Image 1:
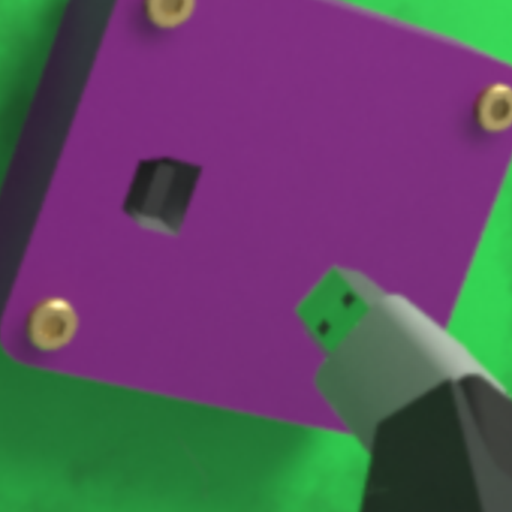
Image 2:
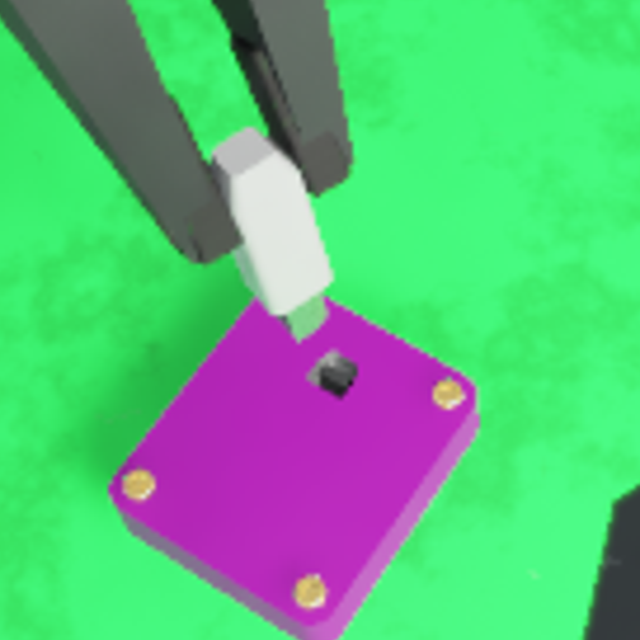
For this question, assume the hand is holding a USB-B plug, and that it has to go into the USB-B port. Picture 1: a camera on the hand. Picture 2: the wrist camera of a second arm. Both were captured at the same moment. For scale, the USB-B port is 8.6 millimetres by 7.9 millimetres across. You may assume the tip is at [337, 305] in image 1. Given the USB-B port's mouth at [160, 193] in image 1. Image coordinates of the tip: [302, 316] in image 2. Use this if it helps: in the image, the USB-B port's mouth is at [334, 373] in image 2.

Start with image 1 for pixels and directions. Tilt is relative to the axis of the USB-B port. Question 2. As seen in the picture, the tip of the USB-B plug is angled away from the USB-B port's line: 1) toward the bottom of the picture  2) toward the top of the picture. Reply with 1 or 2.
2
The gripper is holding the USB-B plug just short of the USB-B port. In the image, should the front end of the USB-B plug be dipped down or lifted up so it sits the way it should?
down
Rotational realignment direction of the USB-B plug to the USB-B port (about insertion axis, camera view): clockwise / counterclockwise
counterclockwise
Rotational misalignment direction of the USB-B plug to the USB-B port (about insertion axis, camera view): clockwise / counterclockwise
clockwise
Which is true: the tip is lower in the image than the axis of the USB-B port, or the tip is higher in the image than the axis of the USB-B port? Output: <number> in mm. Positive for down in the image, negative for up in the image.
1.4
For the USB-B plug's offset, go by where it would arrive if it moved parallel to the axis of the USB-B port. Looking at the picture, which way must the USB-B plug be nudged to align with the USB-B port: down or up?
Up
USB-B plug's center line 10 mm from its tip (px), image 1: [379, 354]
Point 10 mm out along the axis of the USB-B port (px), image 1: [192, 221]
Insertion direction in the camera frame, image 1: [-0.38, -0.22, 0.90]
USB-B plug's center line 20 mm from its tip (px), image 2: [279, 254]
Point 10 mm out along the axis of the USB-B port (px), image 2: [330, 350]
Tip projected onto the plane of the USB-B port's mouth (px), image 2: [320, 399]
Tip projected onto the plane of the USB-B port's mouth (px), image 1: [207, 198]
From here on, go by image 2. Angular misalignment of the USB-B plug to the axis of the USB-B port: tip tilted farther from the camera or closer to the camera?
Closer
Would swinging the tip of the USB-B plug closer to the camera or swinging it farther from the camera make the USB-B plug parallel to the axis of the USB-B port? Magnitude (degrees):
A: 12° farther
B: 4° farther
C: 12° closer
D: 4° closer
B
